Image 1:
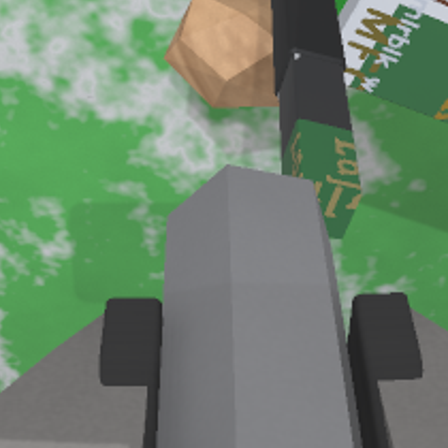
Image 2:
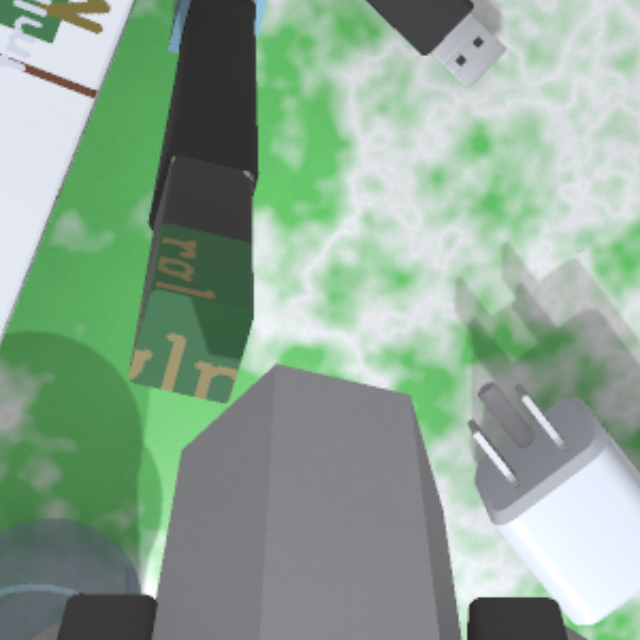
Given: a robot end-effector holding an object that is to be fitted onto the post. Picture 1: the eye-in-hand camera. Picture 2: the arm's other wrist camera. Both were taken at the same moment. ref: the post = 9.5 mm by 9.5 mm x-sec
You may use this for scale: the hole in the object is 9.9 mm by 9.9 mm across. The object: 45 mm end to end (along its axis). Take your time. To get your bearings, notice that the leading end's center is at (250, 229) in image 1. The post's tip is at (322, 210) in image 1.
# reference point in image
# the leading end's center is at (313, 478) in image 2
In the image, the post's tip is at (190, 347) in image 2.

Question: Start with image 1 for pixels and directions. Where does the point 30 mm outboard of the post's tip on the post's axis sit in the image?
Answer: (333, 364)
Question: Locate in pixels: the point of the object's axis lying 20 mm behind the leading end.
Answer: (257, 337)
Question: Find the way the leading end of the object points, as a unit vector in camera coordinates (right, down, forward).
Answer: [0.03, -0.53, 0.85]
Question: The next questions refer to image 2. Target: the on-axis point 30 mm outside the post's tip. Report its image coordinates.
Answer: (173, 547)
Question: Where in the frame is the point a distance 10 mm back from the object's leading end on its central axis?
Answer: (312, 553)
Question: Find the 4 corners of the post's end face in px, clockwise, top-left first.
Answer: (151, 287), (255, 311), (228, 404), (126, 381)
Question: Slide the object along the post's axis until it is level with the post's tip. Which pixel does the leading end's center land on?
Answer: (307, 406)
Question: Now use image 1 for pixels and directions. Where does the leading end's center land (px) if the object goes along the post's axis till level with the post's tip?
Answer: (251, 175)
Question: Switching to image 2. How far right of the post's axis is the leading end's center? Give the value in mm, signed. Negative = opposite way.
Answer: 10.5
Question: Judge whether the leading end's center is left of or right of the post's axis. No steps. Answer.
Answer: Right
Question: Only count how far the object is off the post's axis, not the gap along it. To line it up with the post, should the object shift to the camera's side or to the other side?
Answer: the camera's side
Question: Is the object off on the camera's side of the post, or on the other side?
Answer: the other side
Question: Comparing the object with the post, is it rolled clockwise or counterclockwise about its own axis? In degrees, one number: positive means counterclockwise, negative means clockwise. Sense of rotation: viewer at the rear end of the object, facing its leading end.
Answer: 1
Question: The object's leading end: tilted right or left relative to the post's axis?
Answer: Right
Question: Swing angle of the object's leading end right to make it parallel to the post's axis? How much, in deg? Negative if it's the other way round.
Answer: -3
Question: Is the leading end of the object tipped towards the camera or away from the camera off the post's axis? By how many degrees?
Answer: 1 deg towards
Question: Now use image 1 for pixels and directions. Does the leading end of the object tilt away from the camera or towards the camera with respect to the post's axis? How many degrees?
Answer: 1 deg away
